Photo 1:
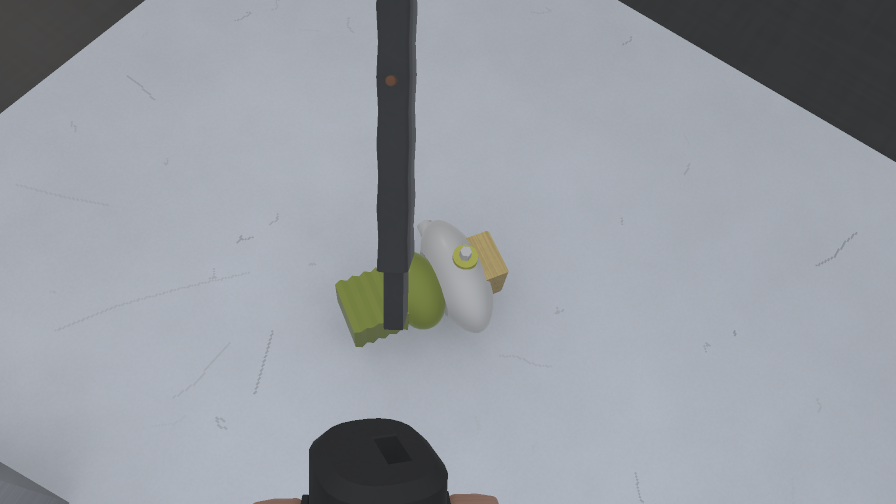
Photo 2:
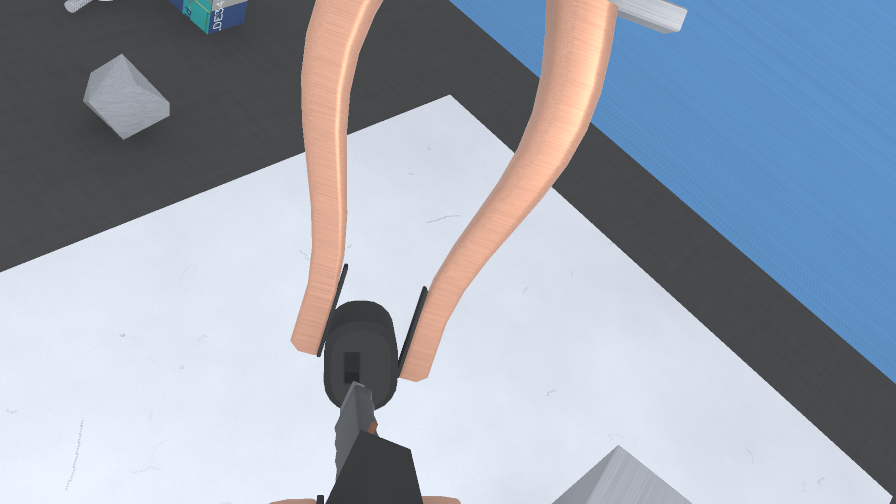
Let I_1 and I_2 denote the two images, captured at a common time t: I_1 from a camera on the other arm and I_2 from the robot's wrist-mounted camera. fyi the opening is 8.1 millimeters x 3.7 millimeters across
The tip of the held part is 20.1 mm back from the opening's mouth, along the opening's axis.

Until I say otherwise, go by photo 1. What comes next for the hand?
Twist the held part 24.1° counterclockwise, as seen from its back end. Then slide it straight in.

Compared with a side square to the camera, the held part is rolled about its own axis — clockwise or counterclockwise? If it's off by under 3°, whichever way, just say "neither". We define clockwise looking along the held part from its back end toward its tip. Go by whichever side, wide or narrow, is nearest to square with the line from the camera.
Clockwise
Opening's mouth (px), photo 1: (392, 448)
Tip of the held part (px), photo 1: (396, 321)
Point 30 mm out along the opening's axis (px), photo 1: (398, 253)
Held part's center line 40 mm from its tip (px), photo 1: (397, 29)
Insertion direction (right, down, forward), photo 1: [-0.05, 0.97, 0.24]
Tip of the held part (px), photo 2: (352, 396)
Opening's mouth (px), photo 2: (352, 368)
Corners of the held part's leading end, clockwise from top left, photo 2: (353, 380), (364, 384), (350, 412), (339, 408)
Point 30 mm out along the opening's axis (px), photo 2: (351, 413)
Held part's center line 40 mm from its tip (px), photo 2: (358, 474)
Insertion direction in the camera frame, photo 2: [-0.12, -0.17, 0.98]
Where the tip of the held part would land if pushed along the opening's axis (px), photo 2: (352, 368)
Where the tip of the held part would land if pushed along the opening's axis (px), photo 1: (392, 448)

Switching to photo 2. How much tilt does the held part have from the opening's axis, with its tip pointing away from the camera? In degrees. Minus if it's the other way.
1.1

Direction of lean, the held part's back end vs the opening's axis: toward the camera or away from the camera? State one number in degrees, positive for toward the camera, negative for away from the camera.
1.1
